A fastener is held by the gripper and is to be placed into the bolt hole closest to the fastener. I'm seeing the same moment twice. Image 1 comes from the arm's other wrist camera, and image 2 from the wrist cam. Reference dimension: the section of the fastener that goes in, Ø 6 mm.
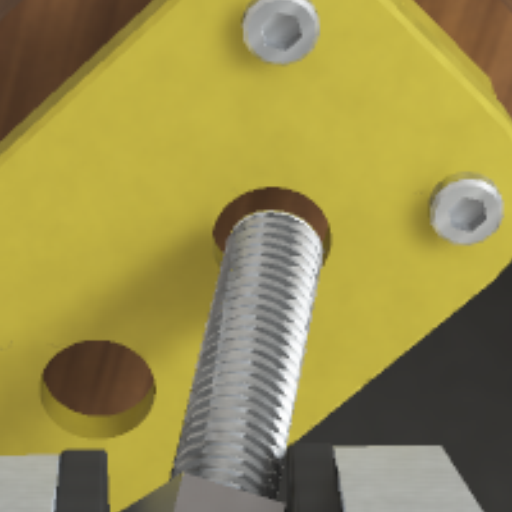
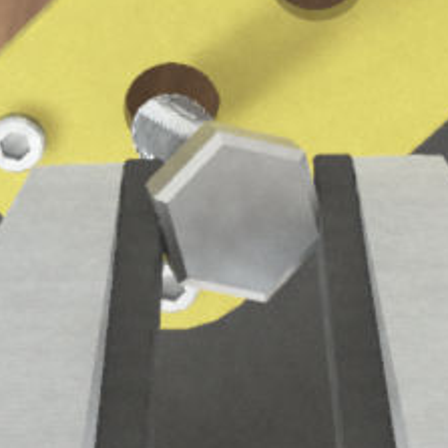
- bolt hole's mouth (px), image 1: (271, 241)
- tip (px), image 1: (275, 246)
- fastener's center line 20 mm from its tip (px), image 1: (226, 474)
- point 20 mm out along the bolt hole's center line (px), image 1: (287, 409)
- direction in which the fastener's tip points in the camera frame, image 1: [0.14, -0.62, 0.77]
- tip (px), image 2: (169, 131)
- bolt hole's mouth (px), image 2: (172, 108)
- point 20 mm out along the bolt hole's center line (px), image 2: (164, 215)
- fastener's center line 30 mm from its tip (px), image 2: (243, 219)
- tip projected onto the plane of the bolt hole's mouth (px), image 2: (170, 119)
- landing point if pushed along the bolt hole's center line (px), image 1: (273, 228)

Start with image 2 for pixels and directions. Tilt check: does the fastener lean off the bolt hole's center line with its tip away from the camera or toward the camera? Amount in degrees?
away, 12°

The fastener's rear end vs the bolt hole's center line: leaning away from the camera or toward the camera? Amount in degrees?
toward, 12°

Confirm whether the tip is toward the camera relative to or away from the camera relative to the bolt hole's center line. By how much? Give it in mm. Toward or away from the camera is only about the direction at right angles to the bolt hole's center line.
away, 0.9 mm

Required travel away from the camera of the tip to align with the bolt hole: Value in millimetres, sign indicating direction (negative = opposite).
-0.9

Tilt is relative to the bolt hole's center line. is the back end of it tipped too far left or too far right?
right
